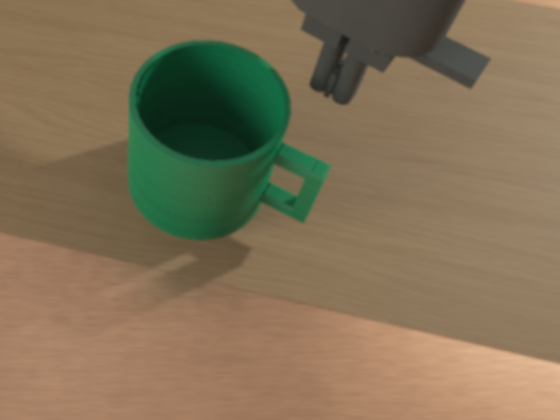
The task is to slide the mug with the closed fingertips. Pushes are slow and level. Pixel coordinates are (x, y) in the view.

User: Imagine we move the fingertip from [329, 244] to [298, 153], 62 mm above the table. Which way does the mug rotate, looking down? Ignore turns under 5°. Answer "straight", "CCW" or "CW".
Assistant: CCW
